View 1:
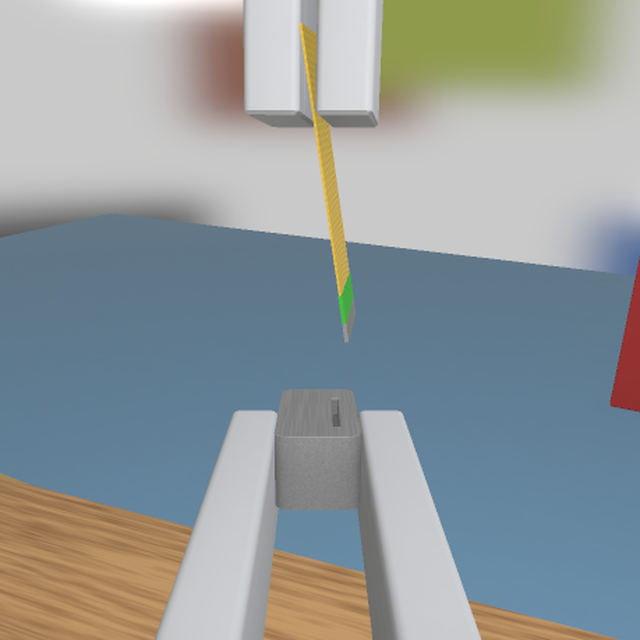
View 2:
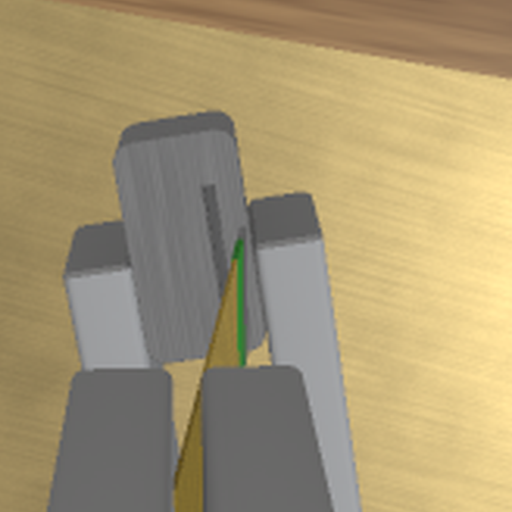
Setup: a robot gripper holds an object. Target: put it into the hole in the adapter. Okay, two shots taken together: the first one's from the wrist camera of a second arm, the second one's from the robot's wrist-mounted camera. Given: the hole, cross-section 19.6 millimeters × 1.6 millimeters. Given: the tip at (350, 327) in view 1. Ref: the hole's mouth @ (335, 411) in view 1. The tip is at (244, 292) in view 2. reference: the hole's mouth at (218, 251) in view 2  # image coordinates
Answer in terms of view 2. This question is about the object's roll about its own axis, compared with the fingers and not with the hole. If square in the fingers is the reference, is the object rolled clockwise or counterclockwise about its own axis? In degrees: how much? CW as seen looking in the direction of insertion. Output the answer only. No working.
Counterclockwise, 1°
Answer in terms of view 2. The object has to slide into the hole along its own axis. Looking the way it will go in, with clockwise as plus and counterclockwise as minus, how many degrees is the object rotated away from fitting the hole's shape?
+8°
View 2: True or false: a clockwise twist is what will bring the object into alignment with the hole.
False
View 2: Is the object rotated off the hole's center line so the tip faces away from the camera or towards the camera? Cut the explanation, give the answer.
Towards
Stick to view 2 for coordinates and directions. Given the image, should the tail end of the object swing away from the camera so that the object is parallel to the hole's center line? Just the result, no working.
No
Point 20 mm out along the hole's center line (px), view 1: (336, 324)
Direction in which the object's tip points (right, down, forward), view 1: [0.15, 0.93, 0.32]
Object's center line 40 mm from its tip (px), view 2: (204, 457)
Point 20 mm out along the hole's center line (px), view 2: (219, 292)
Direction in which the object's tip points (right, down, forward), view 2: [0.16, -0.41, 0.90]
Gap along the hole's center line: 20 mm
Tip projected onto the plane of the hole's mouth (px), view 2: (240, 251)
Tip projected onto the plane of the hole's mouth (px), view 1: (349, 412)
